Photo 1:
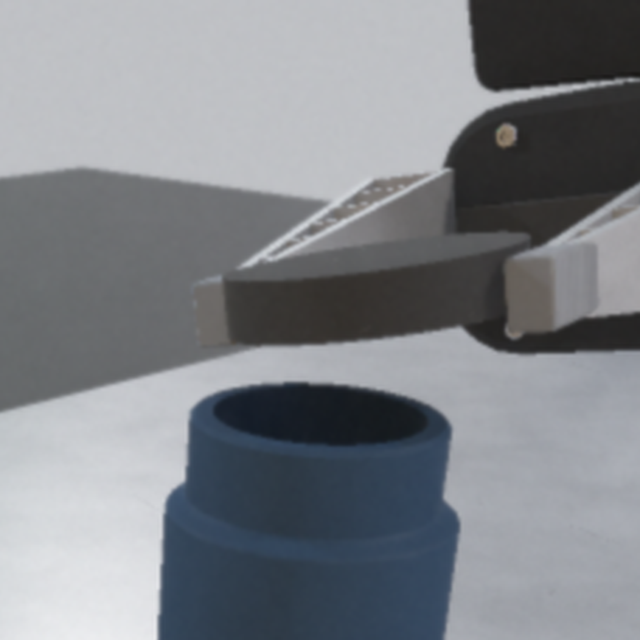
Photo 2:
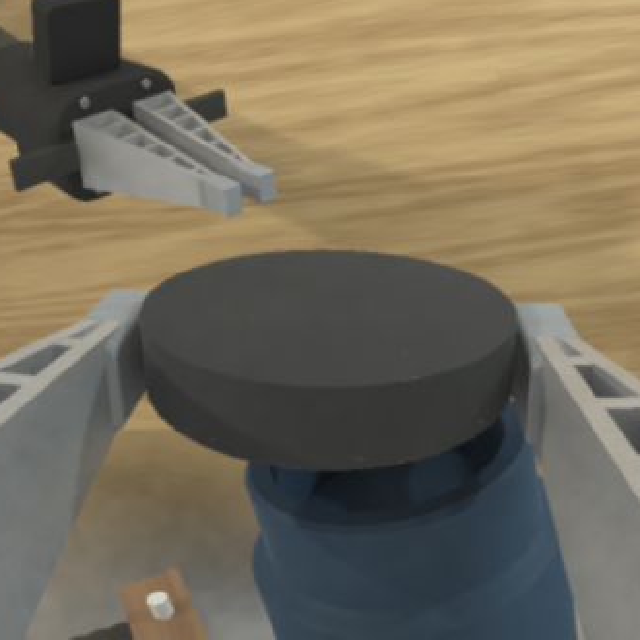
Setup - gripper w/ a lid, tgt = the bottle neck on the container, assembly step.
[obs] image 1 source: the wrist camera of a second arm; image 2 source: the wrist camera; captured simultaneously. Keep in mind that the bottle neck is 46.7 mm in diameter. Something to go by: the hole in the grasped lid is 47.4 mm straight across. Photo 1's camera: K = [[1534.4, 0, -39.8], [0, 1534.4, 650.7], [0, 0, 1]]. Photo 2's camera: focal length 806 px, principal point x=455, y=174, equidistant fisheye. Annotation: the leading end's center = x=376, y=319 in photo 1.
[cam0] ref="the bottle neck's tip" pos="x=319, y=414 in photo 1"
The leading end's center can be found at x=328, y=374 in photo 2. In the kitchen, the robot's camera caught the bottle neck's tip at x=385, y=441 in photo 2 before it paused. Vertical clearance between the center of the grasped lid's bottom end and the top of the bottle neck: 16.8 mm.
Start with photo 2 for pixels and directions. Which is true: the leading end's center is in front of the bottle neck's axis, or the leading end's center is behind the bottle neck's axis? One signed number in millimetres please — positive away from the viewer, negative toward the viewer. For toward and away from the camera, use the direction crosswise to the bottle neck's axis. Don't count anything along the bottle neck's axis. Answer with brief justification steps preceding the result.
Photo 2: leading end at x=328, y=374, bottle neck at x=385, y=441
Photo 1: leading end at x=376, y=319, bottle neck at x=319, y=414
Let g be the gap along the axis, d the offset away from photo 2's camera, and s the offset to the right in photo 2
s ≈ -6.3 mm
In photo 2 it looks 11.0 mm out along the axis: 0.87 g + 0.5 d + 0.01 s = 11.0
In photo 1 it looks 17.3 mm out along the axis: 0.96 g - 0.25 d + 0.09 s = 17.3
Solving: g = 16.8 mm, d = -7.1 mm
Answer: -7.1
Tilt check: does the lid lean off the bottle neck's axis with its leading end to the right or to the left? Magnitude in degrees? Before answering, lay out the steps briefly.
Leading end at x=328, y=374
10 mm back along its center line: x=328, y=310
If it were straight, that would be at x=314, y=311
The difference has a component of 13.7 px to the right
At about 7.14 px/mm, that's 13.7 / 7.14 = 1.9 mm
Its top leans asin(1.9 / 10) = 11° that way, so its leading end points to the left
Answer: 11° left
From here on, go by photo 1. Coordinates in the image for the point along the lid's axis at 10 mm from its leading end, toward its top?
x=372, y=261
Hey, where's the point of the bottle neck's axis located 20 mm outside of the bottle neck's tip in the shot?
x=330, y=303
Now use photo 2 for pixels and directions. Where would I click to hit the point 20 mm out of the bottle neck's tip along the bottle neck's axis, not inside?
x=362, y=328
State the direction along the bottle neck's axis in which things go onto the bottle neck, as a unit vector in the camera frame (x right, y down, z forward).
[0.15, 0.97, 0.21]
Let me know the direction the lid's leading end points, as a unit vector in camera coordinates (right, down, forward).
[-0.05, 0.98, 0.19]
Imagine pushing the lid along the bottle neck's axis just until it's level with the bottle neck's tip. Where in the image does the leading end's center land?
x=351, y=471
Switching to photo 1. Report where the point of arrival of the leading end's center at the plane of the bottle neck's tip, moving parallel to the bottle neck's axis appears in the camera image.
x=366, y=410
